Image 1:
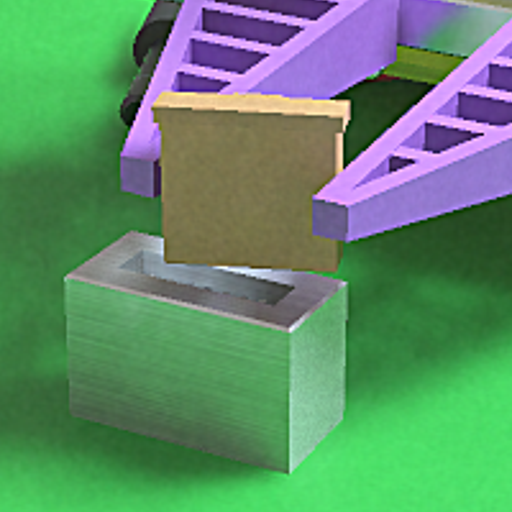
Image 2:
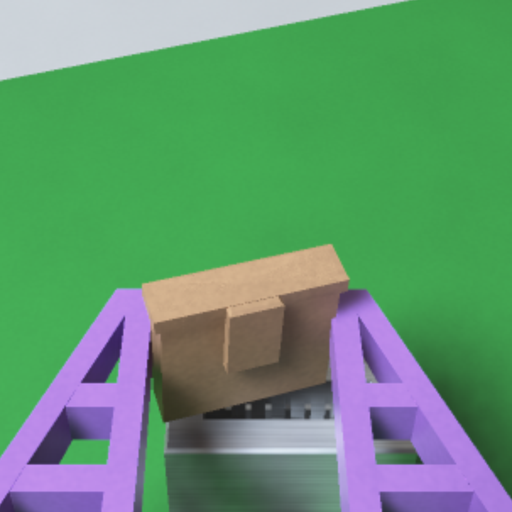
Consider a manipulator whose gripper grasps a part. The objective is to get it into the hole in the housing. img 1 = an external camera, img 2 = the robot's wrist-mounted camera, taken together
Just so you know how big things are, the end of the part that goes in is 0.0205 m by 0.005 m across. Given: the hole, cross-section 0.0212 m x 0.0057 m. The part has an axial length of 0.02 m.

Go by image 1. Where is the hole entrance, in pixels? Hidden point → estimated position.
(206, 277)

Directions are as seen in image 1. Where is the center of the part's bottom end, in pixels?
(254, 260)

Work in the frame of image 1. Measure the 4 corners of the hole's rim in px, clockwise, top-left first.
(117, 267), (142, 249), (296, 286), (274, 305)

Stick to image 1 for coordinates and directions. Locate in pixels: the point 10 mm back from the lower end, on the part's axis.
(252, 182)

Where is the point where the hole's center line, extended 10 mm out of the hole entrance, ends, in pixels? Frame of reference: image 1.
(206, 201)

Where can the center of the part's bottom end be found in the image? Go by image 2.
(239, 387)

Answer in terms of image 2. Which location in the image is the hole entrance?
(288, 399)

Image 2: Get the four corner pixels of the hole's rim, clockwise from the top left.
(204, 380), (371, 380), (375, 419), (202, 419)

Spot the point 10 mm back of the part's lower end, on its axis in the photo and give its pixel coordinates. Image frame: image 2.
(242, 336)

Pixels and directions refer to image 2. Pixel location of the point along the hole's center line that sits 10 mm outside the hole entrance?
(291, 349)

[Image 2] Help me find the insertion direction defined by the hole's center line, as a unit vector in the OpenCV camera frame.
[0.00, 0.74, 0.67]

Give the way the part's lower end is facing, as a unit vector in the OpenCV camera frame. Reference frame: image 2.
[-0.04, 0.72, 0.69]

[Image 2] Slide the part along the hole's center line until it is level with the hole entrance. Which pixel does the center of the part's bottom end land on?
(239, 403)

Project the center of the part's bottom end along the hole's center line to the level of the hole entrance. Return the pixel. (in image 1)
(254, 286)

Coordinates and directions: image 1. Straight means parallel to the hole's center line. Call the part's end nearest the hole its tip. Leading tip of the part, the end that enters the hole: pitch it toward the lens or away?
Away

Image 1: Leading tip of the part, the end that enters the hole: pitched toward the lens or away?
Toward the lens

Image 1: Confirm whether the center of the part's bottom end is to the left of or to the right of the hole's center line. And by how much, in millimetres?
5.6 mm right

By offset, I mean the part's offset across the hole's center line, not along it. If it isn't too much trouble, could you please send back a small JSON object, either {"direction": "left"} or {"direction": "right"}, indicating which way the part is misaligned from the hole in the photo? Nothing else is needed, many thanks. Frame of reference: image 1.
{"direction": "right"}

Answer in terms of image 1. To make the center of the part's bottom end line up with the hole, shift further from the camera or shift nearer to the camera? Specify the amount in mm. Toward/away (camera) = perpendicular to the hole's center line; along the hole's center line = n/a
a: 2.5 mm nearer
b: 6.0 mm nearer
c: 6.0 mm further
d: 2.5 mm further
d

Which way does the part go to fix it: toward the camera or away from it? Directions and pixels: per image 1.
Away from the camera, 2.5 mm.

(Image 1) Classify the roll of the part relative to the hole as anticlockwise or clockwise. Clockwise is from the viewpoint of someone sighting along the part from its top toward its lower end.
anticlockwise

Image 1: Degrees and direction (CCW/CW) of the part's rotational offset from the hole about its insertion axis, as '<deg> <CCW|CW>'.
18 CCW

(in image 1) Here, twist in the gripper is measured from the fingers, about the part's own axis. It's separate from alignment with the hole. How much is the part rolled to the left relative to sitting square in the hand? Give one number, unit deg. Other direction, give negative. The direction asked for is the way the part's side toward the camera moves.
-18
